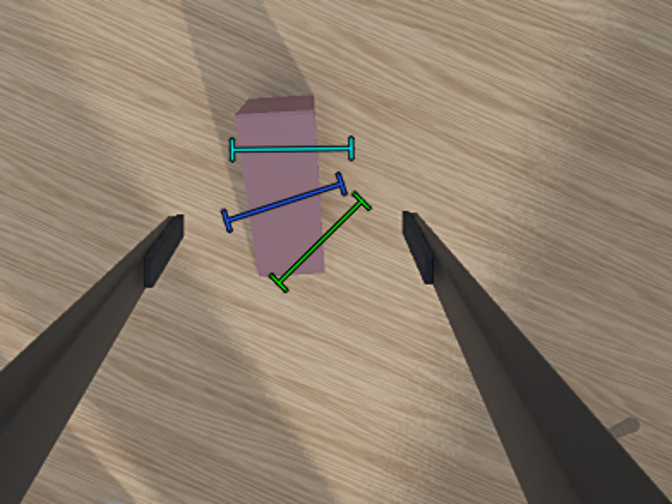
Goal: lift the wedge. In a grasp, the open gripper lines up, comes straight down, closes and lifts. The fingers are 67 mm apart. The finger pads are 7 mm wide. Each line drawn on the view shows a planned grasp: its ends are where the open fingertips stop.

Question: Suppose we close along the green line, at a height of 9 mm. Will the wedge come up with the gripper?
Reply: No
